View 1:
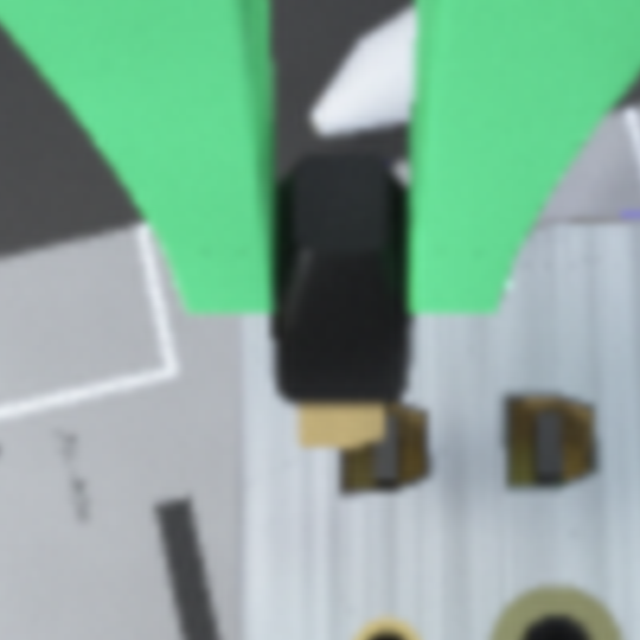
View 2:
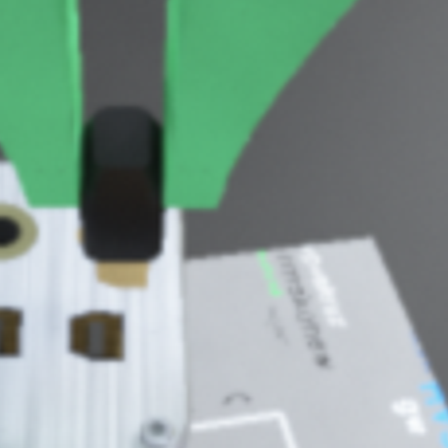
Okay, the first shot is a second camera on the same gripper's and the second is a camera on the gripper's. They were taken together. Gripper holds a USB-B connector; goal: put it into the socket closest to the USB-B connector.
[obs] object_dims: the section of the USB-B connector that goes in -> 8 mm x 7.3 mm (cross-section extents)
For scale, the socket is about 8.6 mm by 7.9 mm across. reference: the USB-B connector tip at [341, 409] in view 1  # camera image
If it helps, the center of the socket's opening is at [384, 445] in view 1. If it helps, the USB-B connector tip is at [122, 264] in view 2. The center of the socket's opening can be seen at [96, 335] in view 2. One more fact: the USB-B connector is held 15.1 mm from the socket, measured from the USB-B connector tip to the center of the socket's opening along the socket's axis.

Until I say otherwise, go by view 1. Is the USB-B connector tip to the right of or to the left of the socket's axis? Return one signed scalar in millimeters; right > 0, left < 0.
-3.2

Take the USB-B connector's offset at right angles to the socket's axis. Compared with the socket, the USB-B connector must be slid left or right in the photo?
Right

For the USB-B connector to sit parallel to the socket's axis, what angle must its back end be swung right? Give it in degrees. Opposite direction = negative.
-6

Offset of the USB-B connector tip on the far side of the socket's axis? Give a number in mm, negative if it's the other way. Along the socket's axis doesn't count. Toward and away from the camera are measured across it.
-0.9

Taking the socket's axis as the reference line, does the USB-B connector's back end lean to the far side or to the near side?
Far side

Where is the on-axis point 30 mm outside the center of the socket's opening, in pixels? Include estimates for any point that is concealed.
[365, 328]

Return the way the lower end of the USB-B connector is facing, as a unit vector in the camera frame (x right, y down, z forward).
[0.00, 0.36, 0.93]

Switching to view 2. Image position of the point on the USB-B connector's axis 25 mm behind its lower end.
[122, 160]

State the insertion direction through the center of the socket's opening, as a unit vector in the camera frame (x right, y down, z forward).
[-0.07, 0.53, 0.85]

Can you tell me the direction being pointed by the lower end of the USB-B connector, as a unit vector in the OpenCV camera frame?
[0.00, 0.36, 0.93]

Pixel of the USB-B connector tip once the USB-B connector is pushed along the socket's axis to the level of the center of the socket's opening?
[115, 328]

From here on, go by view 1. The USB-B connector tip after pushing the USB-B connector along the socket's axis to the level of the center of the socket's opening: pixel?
[353, 461]

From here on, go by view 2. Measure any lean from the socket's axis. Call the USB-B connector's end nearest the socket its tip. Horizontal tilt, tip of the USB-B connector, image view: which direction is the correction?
Left
